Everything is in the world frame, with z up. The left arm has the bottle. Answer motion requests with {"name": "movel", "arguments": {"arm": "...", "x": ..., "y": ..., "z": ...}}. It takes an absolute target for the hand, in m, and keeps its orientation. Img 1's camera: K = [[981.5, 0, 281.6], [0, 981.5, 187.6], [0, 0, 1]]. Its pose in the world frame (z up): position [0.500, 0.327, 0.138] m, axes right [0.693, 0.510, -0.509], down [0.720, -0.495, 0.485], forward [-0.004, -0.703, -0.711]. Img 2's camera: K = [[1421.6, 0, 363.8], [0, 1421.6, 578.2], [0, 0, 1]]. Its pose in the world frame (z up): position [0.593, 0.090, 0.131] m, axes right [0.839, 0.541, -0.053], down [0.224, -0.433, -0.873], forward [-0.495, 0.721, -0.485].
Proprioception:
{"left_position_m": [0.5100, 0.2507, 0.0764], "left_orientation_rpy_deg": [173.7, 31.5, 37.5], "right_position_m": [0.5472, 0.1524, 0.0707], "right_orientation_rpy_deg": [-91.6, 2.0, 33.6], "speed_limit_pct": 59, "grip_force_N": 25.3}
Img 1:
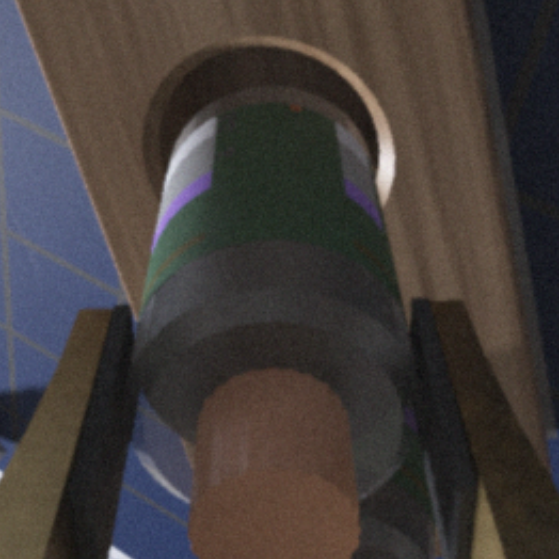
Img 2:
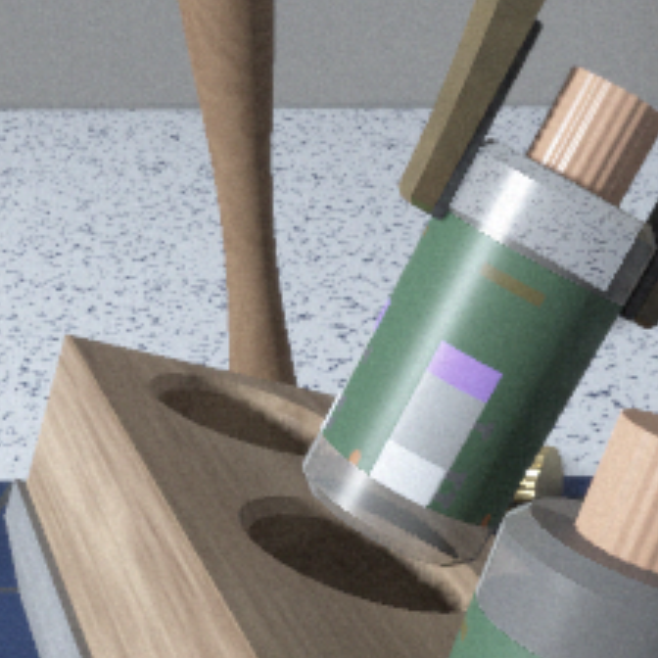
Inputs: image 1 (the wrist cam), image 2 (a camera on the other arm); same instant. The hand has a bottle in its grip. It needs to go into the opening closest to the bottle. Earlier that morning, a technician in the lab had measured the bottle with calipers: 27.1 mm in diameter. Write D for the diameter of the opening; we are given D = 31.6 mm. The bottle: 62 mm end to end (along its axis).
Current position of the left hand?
[0.5100, 0.2507, 0.0764]
